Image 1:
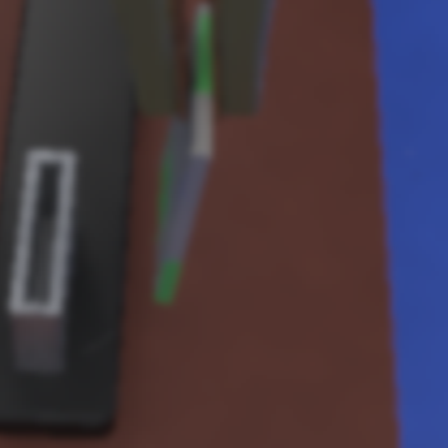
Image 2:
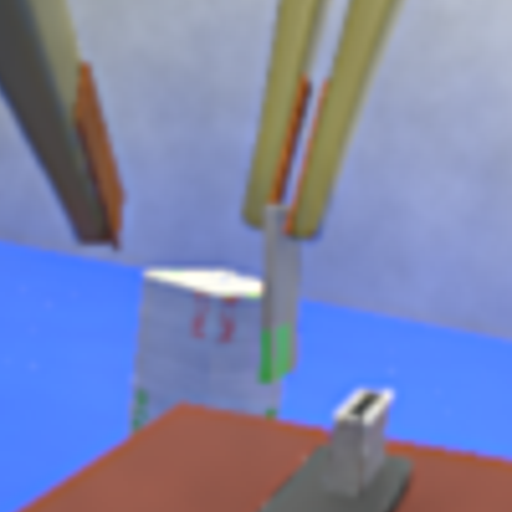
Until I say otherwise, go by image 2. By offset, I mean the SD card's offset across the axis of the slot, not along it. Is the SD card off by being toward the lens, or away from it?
Away from the lens, 3 mm.
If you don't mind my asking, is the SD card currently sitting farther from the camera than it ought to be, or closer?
farther
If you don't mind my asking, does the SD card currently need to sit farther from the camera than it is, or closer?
closer
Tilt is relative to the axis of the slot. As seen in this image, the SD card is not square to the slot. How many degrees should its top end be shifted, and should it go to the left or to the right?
5.6 degrees, to the right
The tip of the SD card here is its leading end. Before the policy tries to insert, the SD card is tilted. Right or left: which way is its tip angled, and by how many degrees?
Right, 5.6 degrees
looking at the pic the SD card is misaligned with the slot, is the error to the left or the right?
to the left
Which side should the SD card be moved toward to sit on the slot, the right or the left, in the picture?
right
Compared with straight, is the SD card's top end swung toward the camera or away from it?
The top end is swung away from the camera.
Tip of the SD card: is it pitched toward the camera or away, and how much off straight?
Toward, 4.2°
